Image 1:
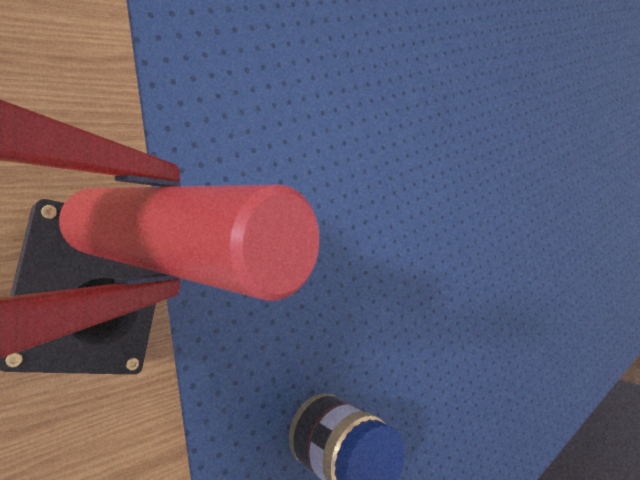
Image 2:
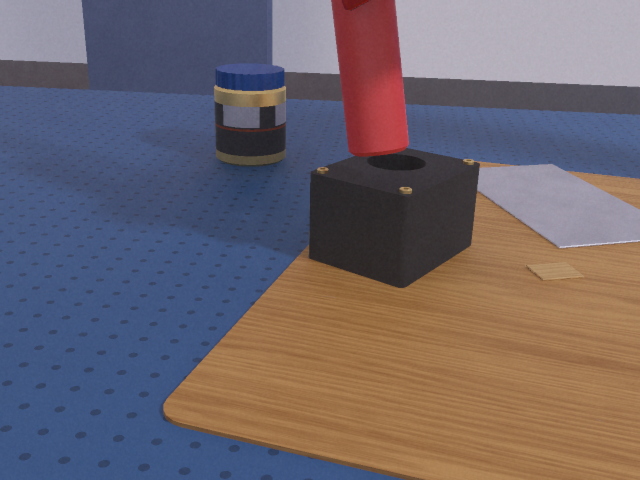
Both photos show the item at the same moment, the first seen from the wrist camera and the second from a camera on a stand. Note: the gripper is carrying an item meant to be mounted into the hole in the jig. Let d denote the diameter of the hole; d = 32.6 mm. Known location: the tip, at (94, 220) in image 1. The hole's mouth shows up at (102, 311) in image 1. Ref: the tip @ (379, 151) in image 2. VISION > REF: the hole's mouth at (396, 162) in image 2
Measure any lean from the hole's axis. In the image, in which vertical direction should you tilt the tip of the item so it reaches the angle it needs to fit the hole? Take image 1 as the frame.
Down

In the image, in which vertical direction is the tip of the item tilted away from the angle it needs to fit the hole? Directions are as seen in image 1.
Up

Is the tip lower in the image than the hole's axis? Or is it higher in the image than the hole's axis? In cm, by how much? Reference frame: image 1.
higher, 4.35 cm

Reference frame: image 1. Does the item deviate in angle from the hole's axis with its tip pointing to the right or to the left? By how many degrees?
left, 11°

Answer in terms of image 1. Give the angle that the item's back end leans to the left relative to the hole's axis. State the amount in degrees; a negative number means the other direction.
-11

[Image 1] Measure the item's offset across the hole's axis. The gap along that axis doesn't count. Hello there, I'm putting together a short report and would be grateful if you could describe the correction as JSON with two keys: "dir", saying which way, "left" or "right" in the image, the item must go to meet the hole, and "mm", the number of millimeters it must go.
{"dir": "right", "mm": 5.6}

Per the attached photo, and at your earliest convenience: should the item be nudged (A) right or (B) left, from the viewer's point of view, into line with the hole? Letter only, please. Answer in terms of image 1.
A
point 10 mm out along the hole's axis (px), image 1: (106, 314)
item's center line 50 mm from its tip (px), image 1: (145, 227)
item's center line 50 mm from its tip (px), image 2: (367, 46)
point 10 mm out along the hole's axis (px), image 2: (397, 144)
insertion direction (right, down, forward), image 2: [-0.02, 0.93, 0.37]
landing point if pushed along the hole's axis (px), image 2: (377, 184)
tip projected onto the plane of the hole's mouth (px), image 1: (88, 221)

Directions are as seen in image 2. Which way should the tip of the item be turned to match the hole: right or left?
Left

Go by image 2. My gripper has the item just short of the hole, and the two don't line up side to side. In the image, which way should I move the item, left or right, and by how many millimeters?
Right, 9.2 mm
